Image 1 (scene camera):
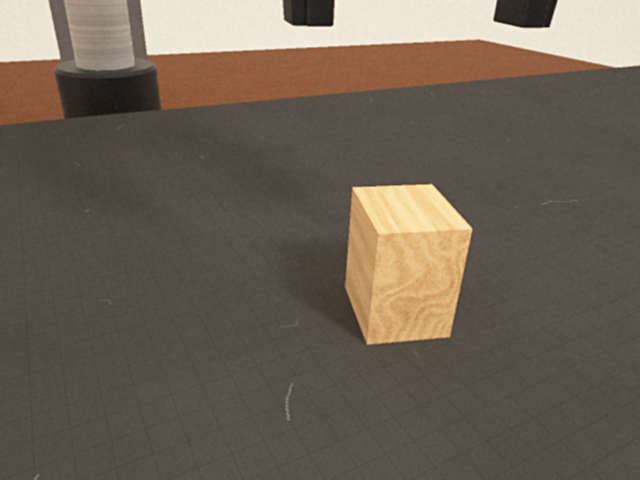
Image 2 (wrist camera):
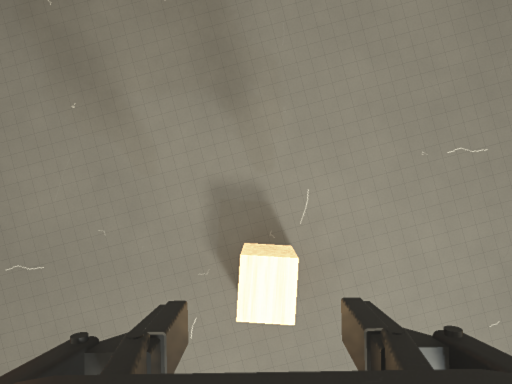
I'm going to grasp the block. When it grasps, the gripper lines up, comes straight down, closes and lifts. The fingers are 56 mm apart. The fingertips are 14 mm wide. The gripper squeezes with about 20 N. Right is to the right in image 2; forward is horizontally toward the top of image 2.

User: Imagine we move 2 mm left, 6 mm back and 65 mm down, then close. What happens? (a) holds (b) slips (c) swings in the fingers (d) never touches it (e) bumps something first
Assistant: a
